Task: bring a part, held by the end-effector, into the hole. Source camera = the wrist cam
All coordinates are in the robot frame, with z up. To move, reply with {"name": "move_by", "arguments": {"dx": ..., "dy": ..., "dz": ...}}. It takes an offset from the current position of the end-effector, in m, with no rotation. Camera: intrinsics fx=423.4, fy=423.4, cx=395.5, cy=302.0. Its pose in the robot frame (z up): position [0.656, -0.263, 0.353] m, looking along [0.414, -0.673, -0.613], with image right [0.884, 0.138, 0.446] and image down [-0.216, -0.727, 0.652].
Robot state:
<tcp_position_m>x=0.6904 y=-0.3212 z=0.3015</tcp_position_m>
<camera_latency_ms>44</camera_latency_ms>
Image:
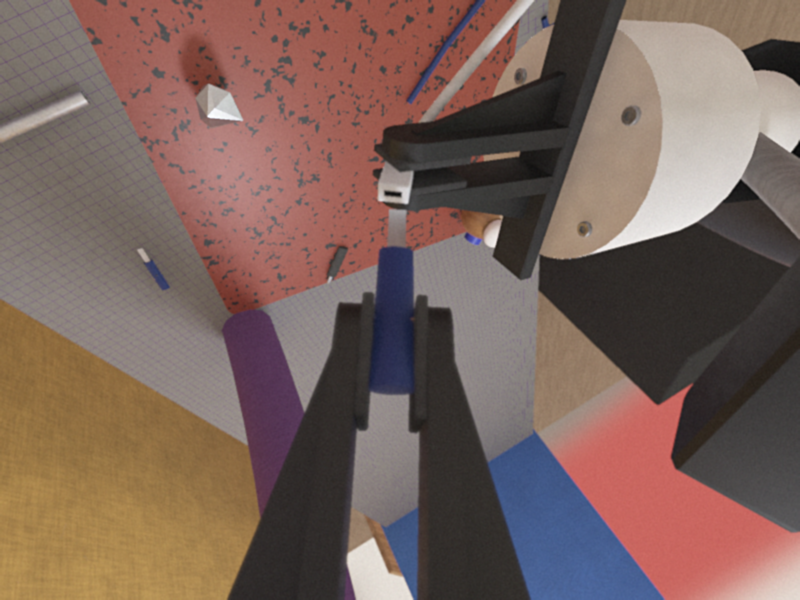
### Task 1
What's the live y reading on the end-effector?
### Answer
-0.3212
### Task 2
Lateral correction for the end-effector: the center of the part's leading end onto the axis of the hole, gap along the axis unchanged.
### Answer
{"name": "move_by", "arguments": {"dx": -0.0014, "dy": 0.0039, "dz": -0.0011}}
